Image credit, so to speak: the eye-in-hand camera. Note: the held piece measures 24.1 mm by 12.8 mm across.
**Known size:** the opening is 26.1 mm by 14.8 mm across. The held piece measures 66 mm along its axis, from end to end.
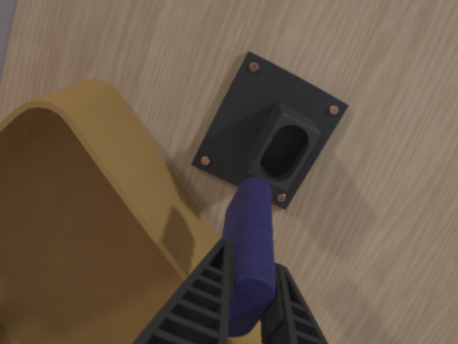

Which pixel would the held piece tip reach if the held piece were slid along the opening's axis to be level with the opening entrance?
(248, 191)

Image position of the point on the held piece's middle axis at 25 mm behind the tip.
(246, 233)

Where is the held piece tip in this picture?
(247, 202)

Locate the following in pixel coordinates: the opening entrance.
(284, 153)

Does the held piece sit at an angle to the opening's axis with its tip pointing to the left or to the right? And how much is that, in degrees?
1° right

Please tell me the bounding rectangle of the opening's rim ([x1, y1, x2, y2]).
[259, 124, 309, 182]

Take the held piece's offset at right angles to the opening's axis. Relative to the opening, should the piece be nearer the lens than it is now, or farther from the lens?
Nearer

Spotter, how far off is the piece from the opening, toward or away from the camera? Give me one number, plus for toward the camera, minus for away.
-15.2 mm

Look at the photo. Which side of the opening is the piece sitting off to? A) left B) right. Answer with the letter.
A

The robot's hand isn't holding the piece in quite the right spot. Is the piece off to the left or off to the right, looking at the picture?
It's off to the left.

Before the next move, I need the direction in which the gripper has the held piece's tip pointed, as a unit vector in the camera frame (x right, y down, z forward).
[0.03, -0.56, 0.83]

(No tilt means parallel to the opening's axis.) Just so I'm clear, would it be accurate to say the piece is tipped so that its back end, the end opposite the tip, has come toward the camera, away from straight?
No

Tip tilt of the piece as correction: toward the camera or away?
As correction, the tip should be tilted 3° away from the camera.
